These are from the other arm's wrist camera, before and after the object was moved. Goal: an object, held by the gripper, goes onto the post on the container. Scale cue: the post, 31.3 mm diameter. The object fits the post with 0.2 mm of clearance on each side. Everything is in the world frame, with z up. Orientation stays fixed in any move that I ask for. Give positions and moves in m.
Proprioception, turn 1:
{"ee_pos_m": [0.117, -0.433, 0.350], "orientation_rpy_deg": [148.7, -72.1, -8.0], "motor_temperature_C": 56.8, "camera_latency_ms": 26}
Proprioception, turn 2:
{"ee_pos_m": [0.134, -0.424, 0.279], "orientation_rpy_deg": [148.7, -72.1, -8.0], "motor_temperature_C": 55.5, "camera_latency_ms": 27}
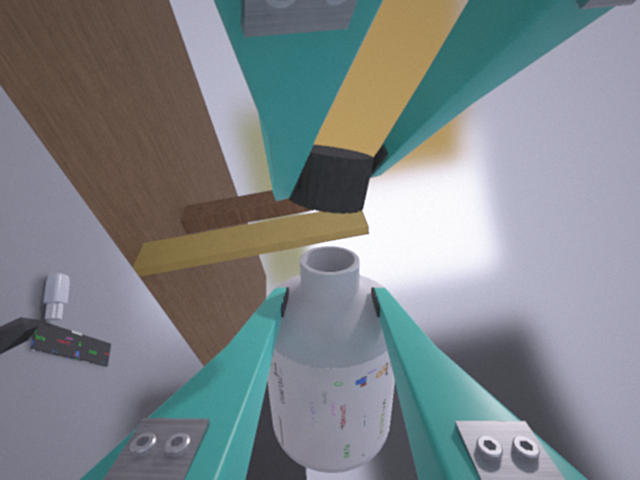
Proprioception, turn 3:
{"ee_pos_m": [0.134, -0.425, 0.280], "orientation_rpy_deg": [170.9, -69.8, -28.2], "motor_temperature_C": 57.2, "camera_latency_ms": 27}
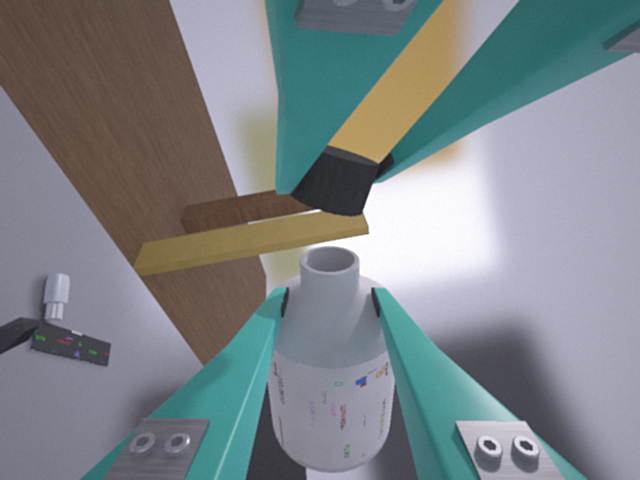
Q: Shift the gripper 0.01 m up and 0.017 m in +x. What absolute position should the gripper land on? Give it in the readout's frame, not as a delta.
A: [0.151, -0.425, 0.290]

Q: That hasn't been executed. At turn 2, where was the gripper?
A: [0.134, -0.424, 0.279]
